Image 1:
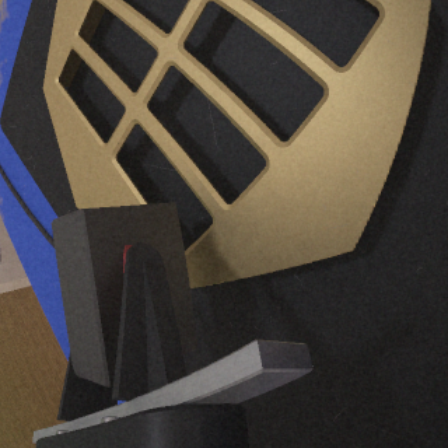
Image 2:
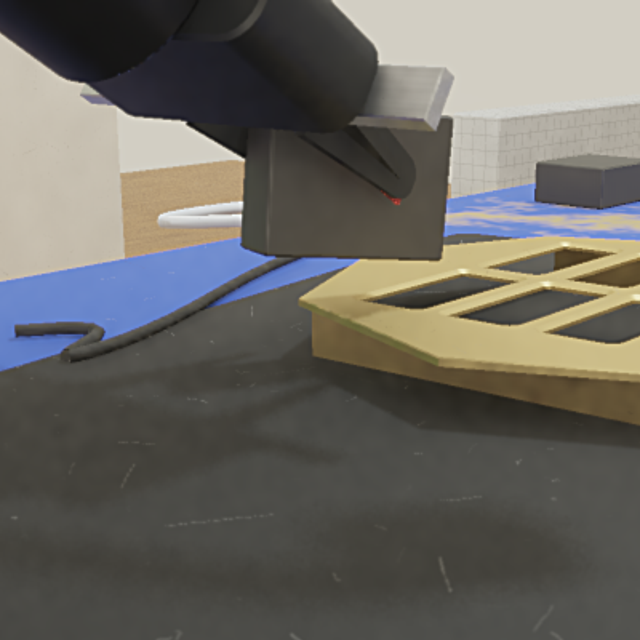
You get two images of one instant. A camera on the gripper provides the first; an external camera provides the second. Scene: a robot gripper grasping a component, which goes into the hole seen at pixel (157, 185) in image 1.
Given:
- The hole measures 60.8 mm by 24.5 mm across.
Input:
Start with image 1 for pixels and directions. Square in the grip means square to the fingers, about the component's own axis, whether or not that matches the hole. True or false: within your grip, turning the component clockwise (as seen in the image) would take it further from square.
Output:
True
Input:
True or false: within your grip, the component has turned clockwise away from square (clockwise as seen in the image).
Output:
True
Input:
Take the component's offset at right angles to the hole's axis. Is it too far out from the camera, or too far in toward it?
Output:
Too far in toward the camera, 6 mm.
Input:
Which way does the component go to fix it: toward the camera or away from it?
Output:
Away from the camera, 6 mm.
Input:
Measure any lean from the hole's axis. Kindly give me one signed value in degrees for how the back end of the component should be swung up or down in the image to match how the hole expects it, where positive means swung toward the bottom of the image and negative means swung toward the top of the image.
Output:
+6°
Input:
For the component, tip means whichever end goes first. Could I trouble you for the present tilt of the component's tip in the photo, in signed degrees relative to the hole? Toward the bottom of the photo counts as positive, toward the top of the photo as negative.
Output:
+6°
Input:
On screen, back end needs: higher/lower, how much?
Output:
Lower, 6°
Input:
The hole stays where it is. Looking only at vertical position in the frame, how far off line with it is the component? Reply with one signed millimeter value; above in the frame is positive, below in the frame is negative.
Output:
-39 mm
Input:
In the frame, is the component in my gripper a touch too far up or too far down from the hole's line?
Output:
down
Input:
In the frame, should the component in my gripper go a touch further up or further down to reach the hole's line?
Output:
up
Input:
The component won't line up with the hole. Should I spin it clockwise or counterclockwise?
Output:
Spin it 27° counterclockwise.
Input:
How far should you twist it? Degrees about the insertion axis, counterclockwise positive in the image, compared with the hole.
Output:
+27
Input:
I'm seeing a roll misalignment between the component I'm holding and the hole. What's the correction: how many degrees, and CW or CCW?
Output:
27° CCW
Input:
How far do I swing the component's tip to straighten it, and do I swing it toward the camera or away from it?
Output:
2°, away from the camera
